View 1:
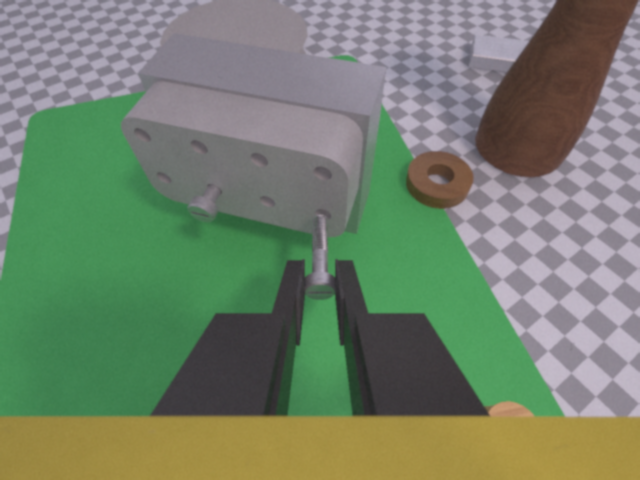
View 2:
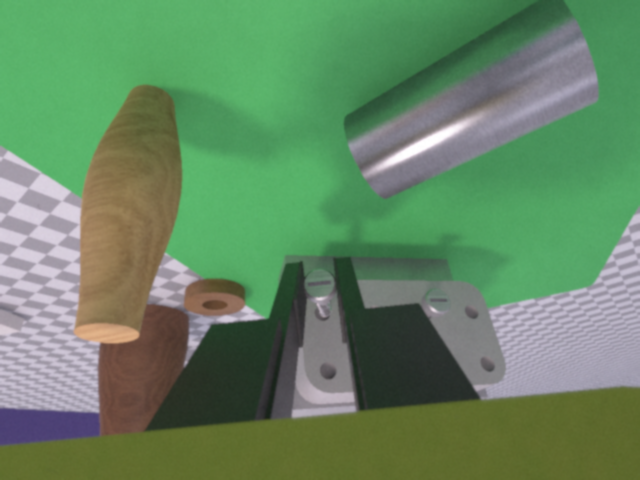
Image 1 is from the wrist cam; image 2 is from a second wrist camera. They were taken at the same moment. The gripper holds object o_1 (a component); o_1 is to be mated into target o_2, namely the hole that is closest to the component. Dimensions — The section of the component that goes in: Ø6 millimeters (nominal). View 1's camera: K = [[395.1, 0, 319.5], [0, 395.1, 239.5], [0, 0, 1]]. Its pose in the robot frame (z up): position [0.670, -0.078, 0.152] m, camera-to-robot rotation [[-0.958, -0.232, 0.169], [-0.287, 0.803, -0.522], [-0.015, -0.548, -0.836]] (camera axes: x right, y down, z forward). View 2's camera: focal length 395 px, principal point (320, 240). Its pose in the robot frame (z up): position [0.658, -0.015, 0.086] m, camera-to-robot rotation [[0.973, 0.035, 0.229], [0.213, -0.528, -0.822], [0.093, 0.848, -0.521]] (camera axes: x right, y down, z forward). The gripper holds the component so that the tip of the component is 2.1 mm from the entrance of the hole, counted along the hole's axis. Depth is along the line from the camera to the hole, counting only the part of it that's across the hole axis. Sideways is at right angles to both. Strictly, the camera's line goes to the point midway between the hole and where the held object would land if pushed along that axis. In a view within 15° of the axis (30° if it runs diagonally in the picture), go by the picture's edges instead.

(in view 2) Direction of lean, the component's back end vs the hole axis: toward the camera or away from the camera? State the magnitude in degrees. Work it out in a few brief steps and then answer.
Tip at (325, 310)
30 mm back along its center line: (320, 287)
If it were straight, that would be at (343, 277)
The difference has a component of 17.9 px toward the camera
At about 2.45 px/mm, that's 17.9 / 2.45 = 7.3 mm
Its back end leans asin(7.3 / 30) = 14° that way, so its tip points away from the camera
Answer: toward, 14°

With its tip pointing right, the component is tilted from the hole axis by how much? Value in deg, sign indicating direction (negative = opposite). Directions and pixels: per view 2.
11

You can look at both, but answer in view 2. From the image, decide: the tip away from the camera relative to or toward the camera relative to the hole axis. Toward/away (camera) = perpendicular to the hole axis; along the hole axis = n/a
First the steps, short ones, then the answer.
View 2: tip at (325, 310), hole at (322, 313)
View 1: tip at (319, 219), hole at (323, 214)
Let g be the gap along the axis, d the offset away from view 2's camera, and s the offset to the right in view 2
s ≈ 0.3 mm
In view 2 it looks 1.7 mm out along the axis: 0.43 g + 0.9 d = 1.7
In view 1 it looks 2.2 mm out along the axis: 0.82 g + 0.54 d - 0.21 s = 2.2
Solving: g = 2.2 mm, d = 0.8 mm
Answer: away

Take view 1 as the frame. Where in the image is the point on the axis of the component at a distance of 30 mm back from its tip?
(319, 282)

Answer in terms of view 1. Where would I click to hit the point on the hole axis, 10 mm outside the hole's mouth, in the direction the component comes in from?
(315, 234)

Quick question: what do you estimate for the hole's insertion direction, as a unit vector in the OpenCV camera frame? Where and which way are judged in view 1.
[0.29, -0.80, 0.52]

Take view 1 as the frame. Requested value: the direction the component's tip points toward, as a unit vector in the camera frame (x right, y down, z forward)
[0.00, -0.78, 0.63]

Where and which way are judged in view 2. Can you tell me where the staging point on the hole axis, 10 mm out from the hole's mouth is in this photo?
(327, 304)

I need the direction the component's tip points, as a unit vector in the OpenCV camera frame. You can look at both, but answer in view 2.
[0.07, 0.43, 0.90]

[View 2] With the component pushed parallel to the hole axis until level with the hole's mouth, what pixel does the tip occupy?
(323, 311)

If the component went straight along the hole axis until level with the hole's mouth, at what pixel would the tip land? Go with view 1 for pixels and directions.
(321, 215)
